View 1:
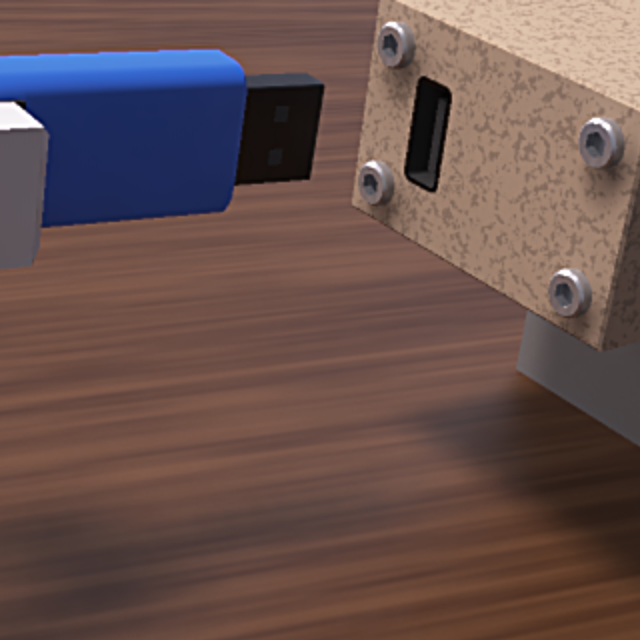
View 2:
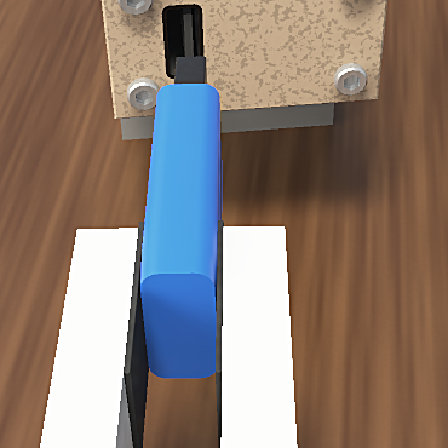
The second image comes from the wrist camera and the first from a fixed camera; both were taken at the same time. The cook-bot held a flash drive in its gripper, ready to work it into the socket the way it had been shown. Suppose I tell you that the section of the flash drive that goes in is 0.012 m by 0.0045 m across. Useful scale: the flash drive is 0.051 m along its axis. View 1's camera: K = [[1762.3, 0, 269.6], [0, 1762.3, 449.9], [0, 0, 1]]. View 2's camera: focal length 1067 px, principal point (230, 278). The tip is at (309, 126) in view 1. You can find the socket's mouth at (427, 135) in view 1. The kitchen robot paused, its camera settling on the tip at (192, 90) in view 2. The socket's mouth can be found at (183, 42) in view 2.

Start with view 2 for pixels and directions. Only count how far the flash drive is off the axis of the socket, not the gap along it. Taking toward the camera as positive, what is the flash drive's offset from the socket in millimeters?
3.8 mm

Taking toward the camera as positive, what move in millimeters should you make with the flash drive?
-3.8 mm

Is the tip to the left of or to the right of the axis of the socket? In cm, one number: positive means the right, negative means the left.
+0.04

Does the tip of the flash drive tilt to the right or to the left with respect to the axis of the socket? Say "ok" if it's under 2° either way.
Right

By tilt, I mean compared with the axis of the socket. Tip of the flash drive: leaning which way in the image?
Right

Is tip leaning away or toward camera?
away

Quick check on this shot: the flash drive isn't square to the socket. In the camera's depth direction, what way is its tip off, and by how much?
Away from the camera, 3°

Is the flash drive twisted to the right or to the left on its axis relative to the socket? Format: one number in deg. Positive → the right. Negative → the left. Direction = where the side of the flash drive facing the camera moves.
0
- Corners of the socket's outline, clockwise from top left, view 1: (421, 79), (449, 93), (433, 189), (407, 174)
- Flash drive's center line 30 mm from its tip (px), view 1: (81, 140)
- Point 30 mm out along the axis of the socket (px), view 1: (236, 168)
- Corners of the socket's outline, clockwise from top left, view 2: (165, 9), (197, 7), (200, 73), (170, 75)
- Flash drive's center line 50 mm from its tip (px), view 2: (180, 320)
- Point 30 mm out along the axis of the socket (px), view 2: (197, 151)
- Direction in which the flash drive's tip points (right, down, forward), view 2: [0.00, -0.67, 0.74]
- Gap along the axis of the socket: 1.98 cm
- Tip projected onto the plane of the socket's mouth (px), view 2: (183, 22)
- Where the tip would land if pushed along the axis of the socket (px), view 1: (433, 106)
